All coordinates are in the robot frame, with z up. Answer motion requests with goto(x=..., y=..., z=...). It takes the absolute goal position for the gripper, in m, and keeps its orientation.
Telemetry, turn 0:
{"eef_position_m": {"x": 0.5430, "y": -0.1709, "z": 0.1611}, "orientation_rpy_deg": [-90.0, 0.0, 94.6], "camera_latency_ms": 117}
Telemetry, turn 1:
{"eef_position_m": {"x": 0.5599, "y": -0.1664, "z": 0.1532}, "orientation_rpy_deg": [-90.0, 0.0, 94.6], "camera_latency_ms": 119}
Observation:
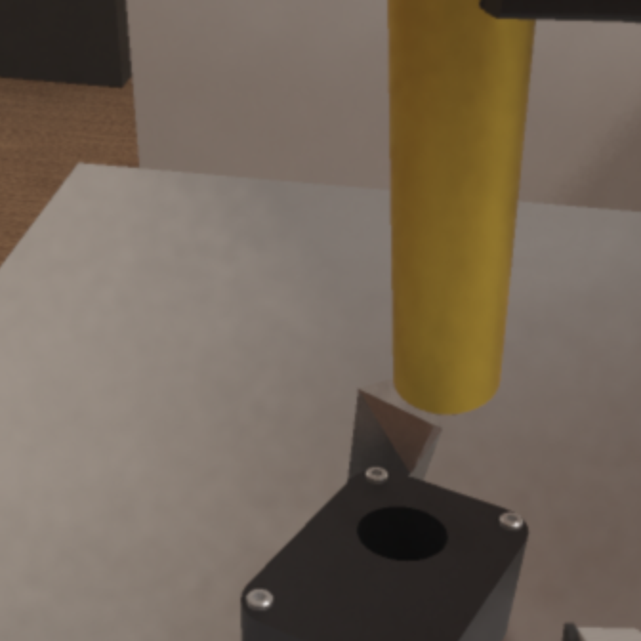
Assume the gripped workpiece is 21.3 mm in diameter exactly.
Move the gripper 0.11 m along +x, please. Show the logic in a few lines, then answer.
Now at {"x": 0.5599, "y": -0.1664, "z": 0.1532}
Move by {"x": 0.1100, "y": 0.0000, "z": 0.0000}
x: 0.5599 + 0.1100 = 0.6699
y: -0.1664 + 0.0000 = -0.1664
z: 0.1532 + 0.0000 = 0.1532
=> goto(x=0.6699, y=-0.1664, z=0.1532)

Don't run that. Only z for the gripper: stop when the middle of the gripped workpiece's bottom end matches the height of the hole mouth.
goto(x=0.5599, y=-0.1664, z=0.1103)
